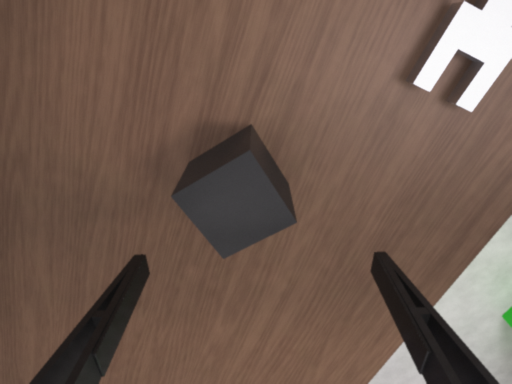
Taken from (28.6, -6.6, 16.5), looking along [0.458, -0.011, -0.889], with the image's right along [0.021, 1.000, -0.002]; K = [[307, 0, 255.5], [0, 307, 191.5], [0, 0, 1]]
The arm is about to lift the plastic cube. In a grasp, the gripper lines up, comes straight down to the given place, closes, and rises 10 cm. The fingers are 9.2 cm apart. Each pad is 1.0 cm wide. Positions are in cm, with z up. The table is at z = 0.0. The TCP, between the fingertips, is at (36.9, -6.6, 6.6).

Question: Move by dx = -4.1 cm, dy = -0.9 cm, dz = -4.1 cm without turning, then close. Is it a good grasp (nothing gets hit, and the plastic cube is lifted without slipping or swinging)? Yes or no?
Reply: No

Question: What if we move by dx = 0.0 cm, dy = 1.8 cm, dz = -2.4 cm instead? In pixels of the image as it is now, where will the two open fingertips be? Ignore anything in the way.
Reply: (201, 229) and (392, 227)

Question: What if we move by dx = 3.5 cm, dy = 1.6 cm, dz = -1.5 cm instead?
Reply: (201, 298) and (383, 296)

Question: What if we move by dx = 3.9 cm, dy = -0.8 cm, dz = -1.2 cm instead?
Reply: (154, 307) and (336, 305)

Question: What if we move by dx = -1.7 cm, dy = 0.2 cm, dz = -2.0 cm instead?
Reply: (160, 205) and (368, 202)

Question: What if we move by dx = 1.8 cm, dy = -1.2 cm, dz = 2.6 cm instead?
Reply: (101, 351) and (355, 349)

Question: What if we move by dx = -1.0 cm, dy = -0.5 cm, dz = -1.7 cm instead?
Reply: (144, 222) and (350, 219)

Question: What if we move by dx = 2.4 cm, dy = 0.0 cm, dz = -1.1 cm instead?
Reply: (164, 288) and (356, 286)

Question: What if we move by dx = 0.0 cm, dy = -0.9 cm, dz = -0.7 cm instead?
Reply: (131, 253) and (344, 250)
